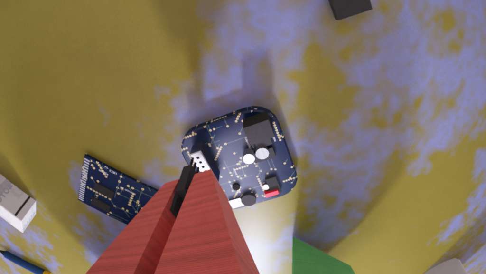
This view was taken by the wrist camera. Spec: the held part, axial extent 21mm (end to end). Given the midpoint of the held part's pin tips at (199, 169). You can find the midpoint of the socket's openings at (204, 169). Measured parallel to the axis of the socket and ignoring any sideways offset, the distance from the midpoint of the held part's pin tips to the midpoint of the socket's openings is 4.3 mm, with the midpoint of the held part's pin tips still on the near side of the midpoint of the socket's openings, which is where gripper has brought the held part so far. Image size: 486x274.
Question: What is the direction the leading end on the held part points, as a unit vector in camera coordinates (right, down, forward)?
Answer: [-0.01, -0.49, 0.87]

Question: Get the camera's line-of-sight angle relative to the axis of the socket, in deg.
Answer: 38

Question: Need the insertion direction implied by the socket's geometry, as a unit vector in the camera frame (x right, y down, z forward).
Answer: [-0.01, -0.49, 0.87]

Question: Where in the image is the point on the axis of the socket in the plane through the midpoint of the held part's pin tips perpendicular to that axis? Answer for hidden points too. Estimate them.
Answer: (203, 175)

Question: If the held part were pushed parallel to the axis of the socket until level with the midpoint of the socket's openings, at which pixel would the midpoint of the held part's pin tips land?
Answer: (201, 163)

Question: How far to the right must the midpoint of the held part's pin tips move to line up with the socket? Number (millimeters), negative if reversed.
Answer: 1.8

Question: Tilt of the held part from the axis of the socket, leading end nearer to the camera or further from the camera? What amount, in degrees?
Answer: 0°

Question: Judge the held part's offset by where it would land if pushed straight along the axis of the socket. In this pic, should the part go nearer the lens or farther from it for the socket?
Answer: Farther

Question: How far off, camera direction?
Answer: 2.4 mm too close to the camera.
